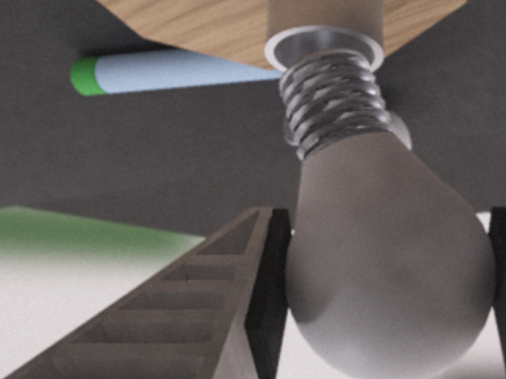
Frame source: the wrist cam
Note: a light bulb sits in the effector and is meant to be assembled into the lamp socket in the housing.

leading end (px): (323, 74)
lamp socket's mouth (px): (324, 56)
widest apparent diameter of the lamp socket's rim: 101 px
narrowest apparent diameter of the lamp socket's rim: 47 px
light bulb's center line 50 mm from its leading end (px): (421, 364)
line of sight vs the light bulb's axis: 58°
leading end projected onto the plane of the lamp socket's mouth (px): (324, 55)

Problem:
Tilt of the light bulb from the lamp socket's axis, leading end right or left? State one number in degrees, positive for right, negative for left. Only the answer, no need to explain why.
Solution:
-17

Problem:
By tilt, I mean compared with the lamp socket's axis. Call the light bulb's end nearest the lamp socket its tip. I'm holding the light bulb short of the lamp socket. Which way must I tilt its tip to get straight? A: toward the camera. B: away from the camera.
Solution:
A

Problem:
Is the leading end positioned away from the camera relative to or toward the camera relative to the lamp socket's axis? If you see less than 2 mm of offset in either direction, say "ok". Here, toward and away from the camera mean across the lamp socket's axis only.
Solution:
ok
